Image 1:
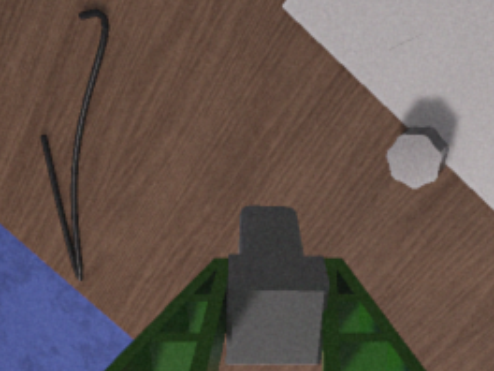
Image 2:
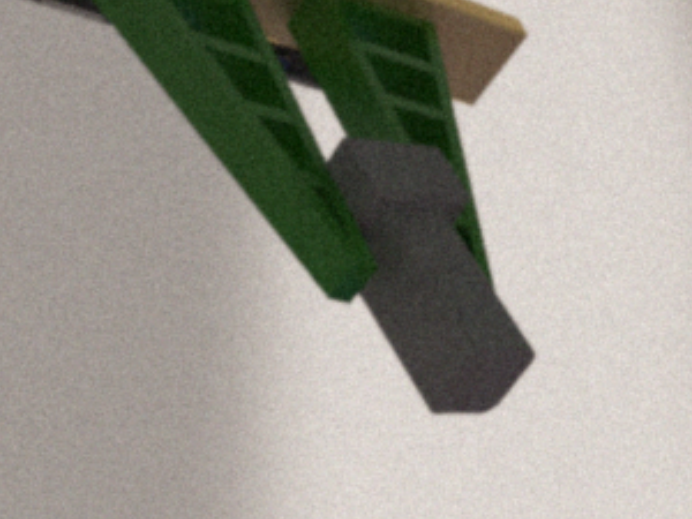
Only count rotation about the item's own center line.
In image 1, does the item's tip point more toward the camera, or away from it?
Away
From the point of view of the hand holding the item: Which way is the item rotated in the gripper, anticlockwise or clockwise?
Clockwise
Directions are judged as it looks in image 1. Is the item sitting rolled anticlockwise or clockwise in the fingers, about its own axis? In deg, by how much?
Clockwise, 5°
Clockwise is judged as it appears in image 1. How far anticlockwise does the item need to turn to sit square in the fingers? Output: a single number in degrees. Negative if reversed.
5
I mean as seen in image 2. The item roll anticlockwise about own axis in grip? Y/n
Yes
